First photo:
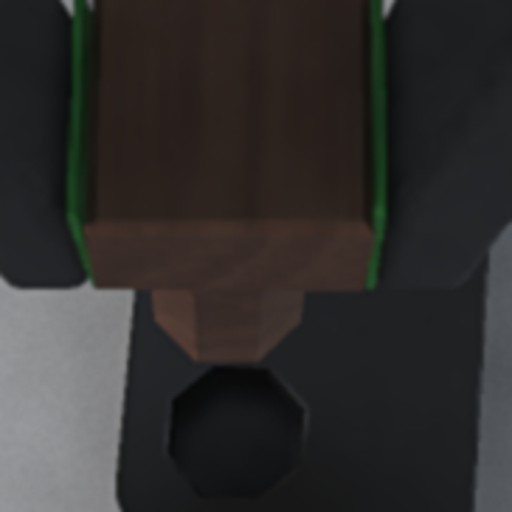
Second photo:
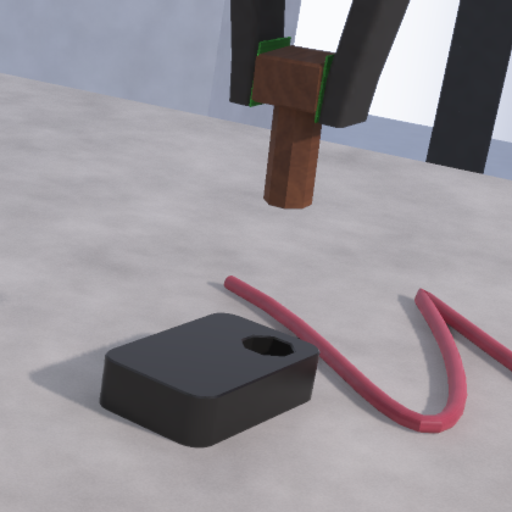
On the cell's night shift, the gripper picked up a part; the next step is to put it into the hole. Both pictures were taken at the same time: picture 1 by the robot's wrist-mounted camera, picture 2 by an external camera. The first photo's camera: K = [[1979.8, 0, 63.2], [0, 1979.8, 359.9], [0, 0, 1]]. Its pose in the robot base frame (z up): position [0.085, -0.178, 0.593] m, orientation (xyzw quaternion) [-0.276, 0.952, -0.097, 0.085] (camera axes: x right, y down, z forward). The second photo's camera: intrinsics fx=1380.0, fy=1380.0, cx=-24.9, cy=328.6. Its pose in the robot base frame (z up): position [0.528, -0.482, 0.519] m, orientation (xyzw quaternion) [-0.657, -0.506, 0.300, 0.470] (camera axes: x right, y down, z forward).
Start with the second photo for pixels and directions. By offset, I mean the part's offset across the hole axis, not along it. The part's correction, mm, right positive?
2.1 mm
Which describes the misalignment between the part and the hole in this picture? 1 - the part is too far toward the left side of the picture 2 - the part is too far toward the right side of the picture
1
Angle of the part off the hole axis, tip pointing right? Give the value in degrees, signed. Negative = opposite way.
3
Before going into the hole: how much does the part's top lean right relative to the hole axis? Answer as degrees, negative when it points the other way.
-3
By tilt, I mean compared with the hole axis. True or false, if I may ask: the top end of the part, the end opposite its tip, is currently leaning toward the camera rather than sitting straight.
True
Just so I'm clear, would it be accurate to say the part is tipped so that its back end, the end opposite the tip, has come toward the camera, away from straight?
Yes
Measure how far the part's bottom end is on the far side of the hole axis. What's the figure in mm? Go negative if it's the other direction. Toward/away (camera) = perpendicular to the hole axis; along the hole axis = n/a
-3.3
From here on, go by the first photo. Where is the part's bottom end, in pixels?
[227, 293]
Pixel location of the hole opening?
[235, 430]
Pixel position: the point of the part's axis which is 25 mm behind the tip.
[228, 212]
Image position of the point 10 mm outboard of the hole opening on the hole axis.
[233, 415]
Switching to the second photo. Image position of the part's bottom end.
[287, 202]
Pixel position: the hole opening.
[268, 345]
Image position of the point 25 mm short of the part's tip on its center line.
[295, 133]
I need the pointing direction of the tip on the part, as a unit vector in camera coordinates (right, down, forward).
[-0.03, 0.92, 0.39]
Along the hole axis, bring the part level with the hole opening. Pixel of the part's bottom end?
[261, 347]
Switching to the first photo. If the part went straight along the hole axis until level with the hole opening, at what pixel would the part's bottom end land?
[239, 402]
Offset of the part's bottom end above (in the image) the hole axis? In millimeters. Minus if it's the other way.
3.9
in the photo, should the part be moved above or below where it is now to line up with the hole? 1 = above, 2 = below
2
